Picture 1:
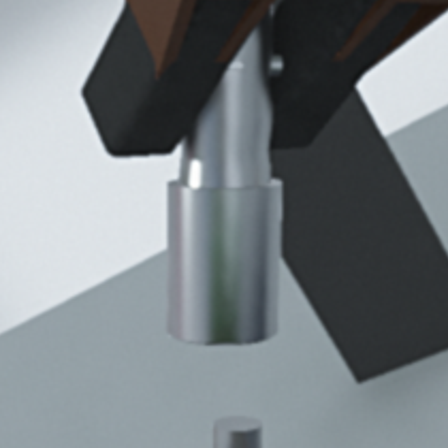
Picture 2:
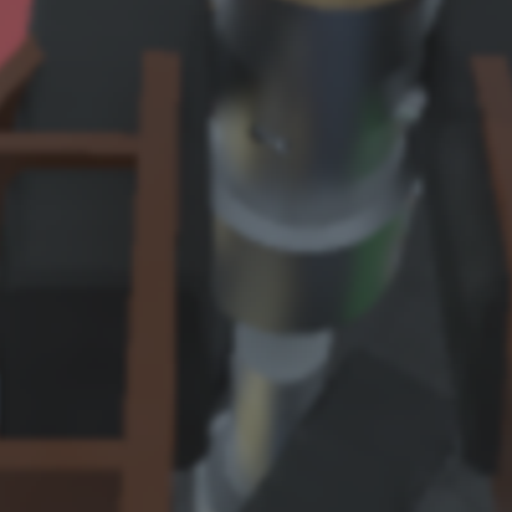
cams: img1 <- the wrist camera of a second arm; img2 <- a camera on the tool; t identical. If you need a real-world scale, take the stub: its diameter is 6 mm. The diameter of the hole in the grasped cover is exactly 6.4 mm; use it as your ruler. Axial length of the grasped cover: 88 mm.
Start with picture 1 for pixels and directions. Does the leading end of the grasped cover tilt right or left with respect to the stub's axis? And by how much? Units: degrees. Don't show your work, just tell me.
0.6° left
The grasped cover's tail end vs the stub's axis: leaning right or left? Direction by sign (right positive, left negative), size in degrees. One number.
0.6
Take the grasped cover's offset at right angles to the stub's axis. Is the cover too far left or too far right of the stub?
left
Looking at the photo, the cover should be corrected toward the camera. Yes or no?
Yes
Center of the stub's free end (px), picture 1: [237, 423]
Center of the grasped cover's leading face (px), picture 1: [222, 333]
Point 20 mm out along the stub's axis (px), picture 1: [238, 255]
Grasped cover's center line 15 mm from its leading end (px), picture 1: [223, 205]
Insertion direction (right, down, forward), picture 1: [0.01, 0.94, 0.34]
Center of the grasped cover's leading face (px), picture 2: [292, 230]
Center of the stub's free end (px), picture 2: [282, 335]
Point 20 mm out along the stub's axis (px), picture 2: [293, 237]
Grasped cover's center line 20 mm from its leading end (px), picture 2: [307, 118]
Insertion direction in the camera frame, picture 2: [0.01, 0.41, 0.91]
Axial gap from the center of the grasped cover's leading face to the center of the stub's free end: 10.3 mm
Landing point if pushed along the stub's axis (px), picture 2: [286, 280]
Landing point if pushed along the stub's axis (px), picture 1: [222, 415]
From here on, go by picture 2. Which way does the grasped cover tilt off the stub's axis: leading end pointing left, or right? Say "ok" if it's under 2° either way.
ok
